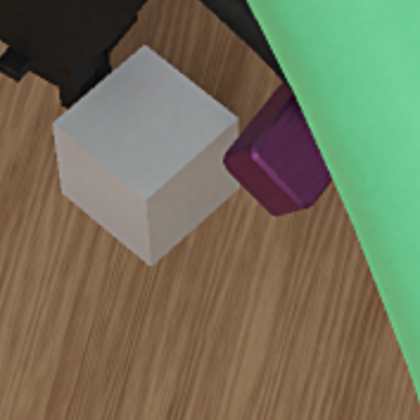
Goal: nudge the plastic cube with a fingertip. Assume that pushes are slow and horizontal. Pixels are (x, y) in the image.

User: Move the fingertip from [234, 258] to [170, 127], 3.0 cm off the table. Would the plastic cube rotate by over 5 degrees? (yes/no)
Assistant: yes
